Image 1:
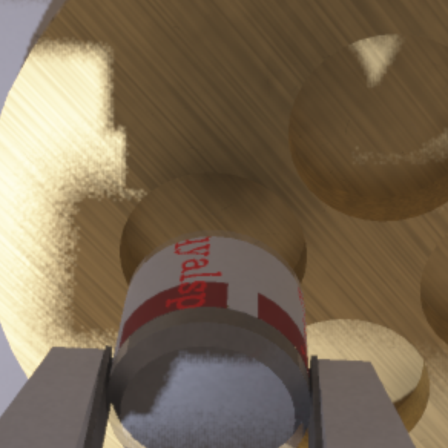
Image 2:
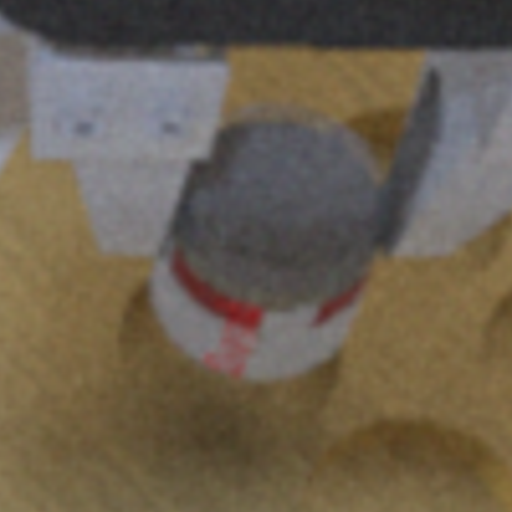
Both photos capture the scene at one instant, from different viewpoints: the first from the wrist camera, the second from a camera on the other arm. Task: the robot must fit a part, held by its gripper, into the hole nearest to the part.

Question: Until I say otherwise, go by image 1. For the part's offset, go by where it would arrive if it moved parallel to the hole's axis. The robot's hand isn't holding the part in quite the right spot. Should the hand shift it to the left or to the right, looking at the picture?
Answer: It should shift it to the left.
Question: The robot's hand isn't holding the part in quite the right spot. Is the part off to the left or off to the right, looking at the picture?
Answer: It's off to the right.
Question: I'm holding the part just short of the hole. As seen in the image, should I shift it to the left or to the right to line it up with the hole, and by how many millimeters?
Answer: To the left, 1.0 mm
